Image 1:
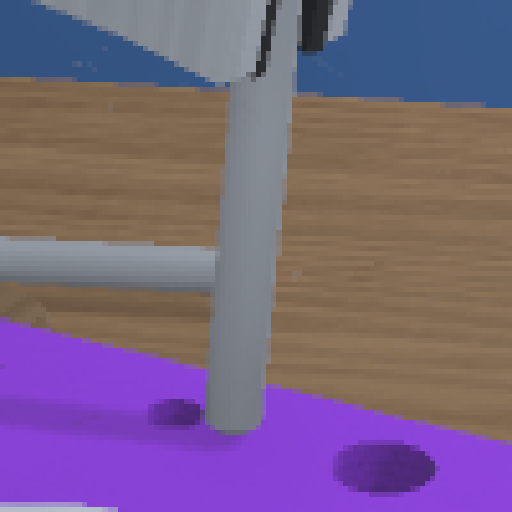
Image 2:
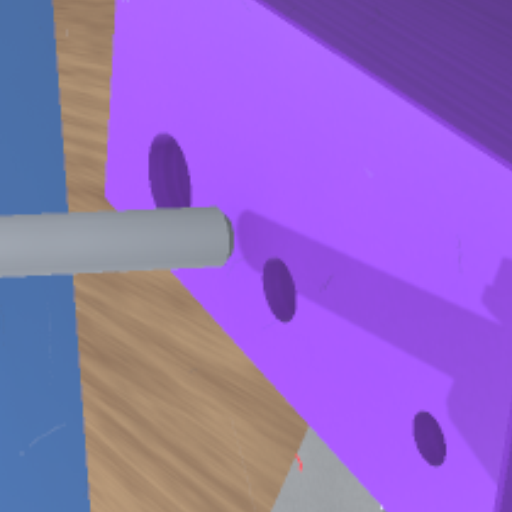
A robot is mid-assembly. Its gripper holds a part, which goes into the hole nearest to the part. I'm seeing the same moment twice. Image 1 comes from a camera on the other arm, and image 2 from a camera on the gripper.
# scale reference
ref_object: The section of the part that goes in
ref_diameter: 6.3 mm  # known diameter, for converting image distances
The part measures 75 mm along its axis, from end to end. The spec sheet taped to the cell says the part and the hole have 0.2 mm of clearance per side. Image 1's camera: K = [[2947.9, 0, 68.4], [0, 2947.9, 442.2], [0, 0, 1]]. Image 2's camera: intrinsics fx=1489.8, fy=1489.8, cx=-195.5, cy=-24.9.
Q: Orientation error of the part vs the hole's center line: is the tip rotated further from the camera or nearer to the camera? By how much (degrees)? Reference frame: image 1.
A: 4.4° further
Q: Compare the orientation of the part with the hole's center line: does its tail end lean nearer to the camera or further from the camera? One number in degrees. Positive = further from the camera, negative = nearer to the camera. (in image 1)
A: -4.4
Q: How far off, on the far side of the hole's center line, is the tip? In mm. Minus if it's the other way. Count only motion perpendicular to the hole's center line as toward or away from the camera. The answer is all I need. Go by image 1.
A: -6
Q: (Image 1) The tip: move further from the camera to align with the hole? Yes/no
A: yes
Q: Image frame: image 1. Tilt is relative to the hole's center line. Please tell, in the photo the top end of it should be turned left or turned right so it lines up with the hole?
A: left
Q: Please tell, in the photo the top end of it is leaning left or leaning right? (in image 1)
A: right
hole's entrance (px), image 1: (174, 414)
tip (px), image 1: (232, 424)
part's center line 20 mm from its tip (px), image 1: (246, 262)
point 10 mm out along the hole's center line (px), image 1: (173, 332)
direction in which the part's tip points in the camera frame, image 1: [-0.04, 0.84, 0.55]
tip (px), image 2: (226, 236)
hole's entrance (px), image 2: (279, 289)
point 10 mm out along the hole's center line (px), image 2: (188, 302)
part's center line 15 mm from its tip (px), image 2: (88, 242)
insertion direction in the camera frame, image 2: [0.98, -0.08, 0.20]
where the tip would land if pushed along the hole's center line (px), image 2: (241, 234)
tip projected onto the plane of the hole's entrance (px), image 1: (232, 438)
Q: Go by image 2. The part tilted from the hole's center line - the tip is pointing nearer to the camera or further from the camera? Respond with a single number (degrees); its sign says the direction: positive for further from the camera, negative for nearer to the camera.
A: -4.3
